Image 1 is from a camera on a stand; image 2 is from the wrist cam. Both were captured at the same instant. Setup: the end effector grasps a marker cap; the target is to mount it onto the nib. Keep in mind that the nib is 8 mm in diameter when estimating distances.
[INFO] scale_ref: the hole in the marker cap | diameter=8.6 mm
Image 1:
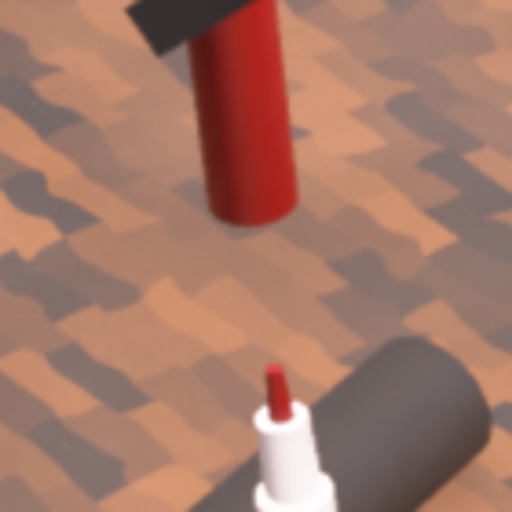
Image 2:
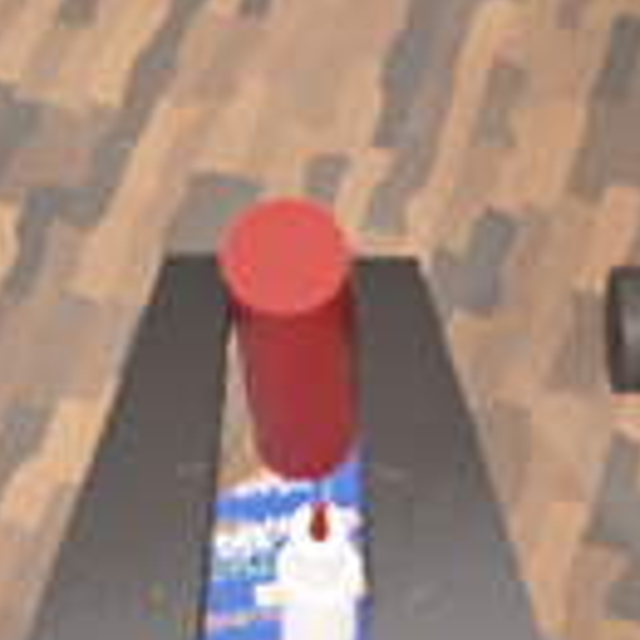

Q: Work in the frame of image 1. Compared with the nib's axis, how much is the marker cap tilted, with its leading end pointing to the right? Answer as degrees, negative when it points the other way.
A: -1
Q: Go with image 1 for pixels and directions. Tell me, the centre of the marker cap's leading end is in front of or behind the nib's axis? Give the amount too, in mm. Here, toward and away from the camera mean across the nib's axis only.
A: In front, 3.1 mm
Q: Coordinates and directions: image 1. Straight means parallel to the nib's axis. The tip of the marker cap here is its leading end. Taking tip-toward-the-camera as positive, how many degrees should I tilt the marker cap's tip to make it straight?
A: 4 degrees
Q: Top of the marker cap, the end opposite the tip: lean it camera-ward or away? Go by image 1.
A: Away
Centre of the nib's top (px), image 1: (274, 368)
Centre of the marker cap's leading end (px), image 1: (253, 201)
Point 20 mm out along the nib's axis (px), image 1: (255, 248)
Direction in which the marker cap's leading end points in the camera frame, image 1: [-0.02, 0.80, 0.60]
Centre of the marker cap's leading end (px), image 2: (304, 433)
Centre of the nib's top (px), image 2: (319, 507)
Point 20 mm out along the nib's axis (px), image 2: (319, 445)
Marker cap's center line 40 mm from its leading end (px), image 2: (289, 293)
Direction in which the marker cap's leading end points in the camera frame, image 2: [0.04, 0.53, 0.85]
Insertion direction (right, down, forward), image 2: [0.01, 0.59, 0.81]
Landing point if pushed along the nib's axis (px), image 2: (305, 527)
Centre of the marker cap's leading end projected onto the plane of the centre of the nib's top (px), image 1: (281, 380)
